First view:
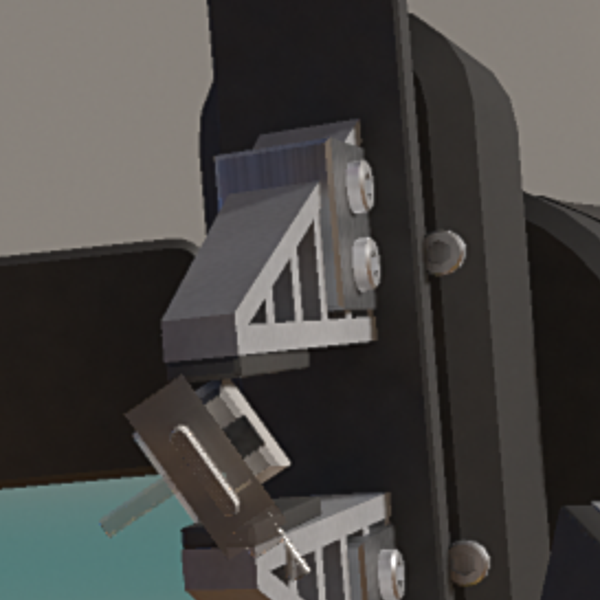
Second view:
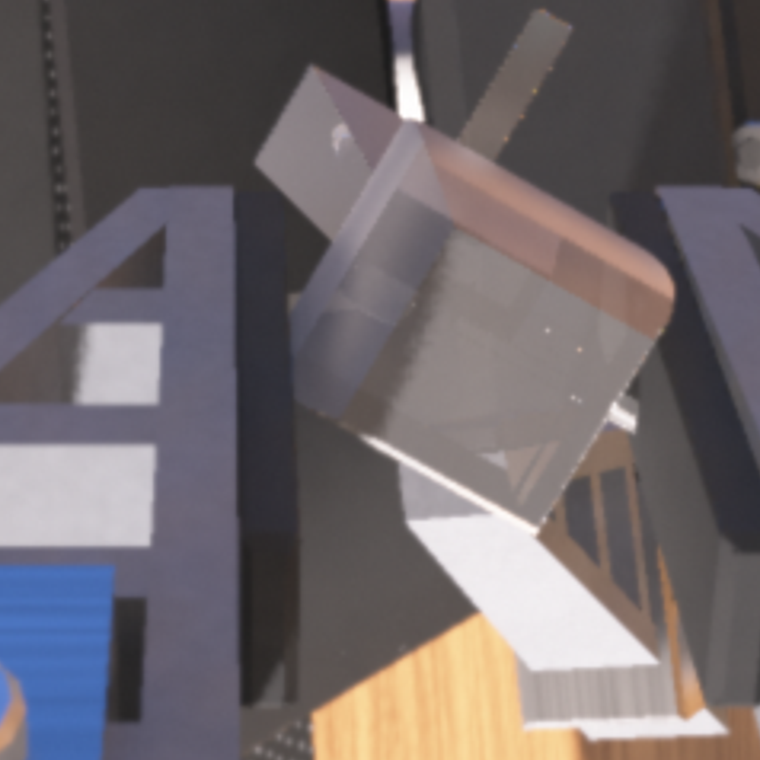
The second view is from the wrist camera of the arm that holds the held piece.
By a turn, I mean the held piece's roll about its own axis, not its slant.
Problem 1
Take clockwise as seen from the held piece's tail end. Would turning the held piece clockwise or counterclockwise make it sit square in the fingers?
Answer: counterclockwise
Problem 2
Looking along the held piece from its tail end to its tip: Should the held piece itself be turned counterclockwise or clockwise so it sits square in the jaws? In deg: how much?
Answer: 30° counterclockwise
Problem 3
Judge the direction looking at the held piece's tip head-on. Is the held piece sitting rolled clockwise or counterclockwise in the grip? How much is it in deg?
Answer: 30° counterclockwise
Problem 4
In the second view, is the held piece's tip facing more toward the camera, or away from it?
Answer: away
